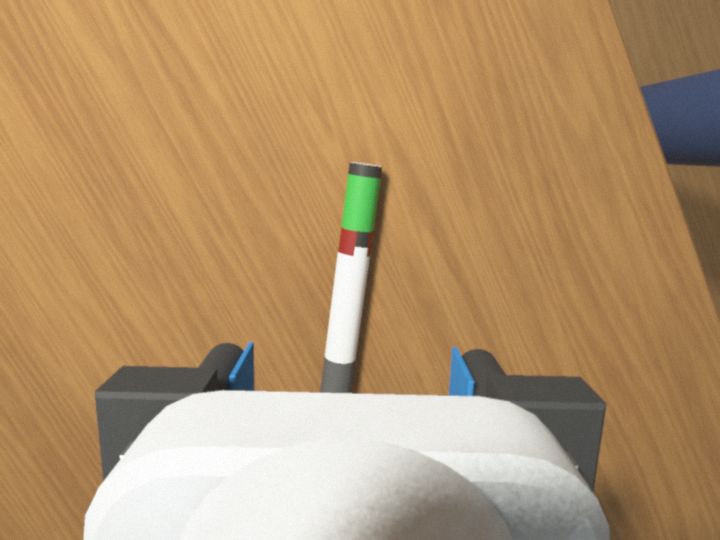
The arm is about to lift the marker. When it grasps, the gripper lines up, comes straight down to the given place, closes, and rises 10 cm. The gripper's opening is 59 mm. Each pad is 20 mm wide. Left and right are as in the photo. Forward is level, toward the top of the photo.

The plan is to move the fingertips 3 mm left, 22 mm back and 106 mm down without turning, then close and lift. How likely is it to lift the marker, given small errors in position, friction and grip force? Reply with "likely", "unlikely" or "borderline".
borderline
